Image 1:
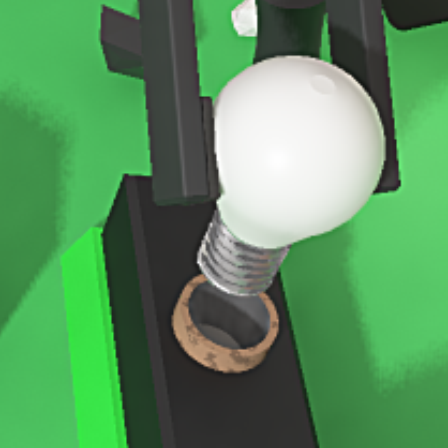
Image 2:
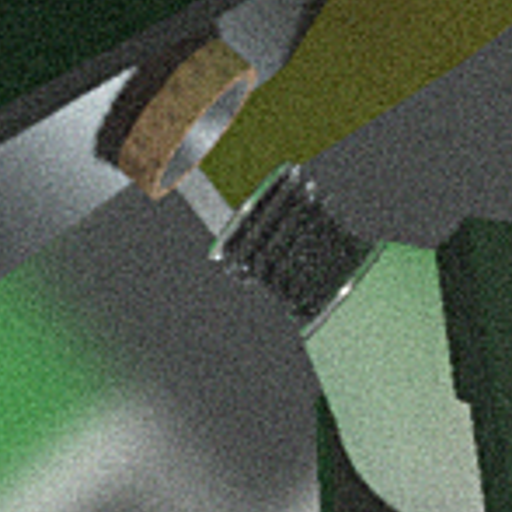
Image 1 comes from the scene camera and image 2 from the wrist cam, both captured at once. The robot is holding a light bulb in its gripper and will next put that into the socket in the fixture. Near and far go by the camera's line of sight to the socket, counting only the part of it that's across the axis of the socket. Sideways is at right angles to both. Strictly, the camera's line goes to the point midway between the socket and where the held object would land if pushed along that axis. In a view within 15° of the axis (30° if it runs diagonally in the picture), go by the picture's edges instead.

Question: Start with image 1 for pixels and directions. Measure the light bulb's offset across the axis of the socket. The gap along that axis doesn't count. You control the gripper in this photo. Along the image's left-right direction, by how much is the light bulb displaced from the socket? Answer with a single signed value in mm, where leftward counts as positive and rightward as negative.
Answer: +3.3 mm
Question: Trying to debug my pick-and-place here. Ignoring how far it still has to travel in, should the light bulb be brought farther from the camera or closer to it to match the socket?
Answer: Closer
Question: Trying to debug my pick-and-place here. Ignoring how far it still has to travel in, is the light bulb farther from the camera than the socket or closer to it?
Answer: Farther
